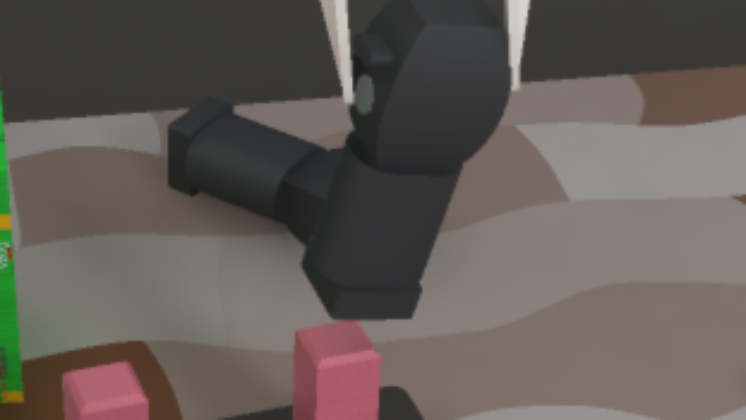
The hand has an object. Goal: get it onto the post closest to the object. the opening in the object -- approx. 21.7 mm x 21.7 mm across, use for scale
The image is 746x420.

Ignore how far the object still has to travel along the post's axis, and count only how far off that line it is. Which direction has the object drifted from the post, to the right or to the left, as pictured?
It has drifted to the right.

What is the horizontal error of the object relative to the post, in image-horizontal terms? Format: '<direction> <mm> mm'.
right 5 mm

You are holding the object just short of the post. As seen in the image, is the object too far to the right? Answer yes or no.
Yes

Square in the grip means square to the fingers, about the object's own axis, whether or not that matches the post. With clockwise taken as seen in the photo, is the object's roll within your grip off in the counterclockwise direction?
Yes

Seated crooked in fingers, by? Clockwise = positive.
-19°

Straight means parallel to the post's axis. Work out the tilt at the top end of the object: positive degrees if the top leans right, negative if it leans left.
+14°
